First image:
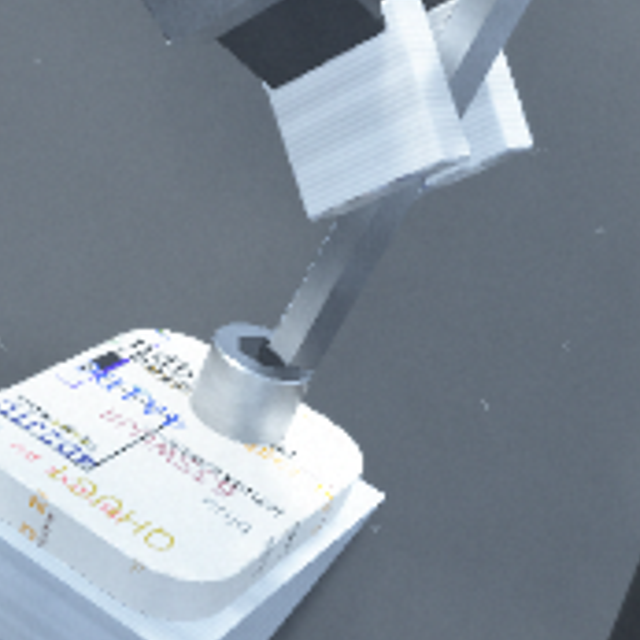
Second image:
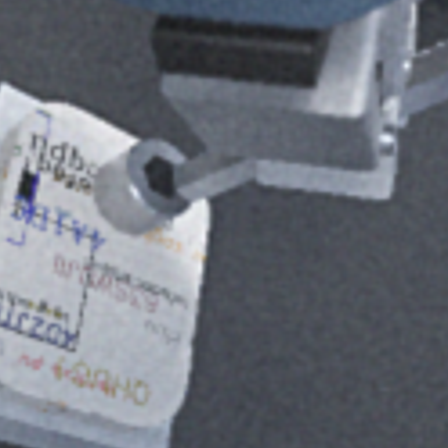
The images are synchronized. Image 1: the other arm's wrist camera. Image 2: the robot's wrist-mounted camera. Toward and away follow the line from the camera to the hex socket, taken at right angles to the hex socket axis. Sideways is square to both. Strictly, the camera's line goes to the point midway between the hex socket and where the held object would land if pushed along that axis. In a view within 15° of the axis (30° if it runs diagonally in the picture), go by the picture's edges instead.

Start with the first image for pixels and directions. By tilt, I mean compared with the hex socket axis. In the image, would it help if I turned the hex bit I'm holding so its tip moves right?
Yes

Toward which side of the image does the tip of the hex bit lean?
Left

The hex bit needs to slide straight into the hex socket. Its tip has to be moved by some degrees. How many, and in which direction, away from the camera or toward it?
2 degrees, toward the camera.

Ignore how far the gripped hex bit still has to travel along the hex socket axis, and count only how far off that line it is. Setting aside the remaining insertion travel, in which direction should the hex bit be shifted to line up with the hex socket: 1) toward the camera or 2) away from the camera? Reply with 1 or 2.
2

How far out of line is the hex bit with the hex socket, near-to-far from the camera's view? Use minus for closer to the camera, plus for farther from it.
-1.4 mm

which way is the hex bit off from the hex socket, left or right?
right

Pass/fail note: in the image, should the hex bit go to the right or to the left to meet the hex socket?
To the left

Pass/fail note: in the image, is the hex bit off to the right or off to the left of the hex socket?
Off to the right

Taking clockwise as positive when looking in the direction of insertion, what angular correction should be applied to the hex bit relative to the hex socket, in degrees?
-11°

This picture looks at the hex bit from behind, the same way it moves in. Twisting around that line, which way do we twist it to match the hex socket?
Counterclockwise.

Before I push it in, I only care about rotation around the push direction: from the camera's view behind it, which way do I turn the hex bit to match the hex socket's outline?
Counterclockwise
